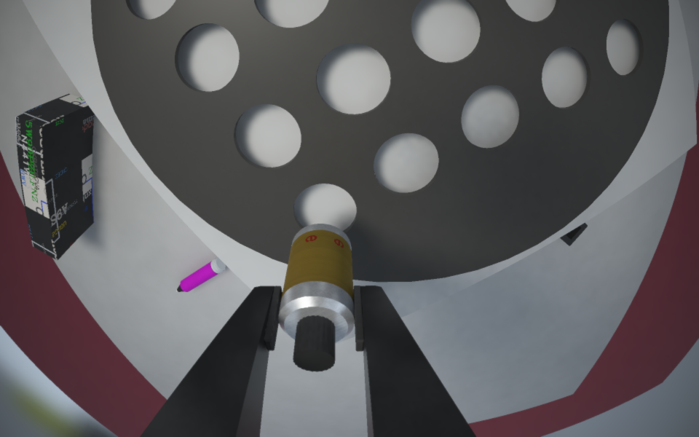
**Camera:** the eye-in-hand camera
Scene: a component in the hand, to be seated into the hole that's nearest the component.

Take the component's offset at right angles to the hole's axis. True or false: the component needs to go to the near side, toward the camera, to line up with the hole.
True
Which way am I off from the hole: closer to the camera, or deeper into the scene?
Deeper into the scene.
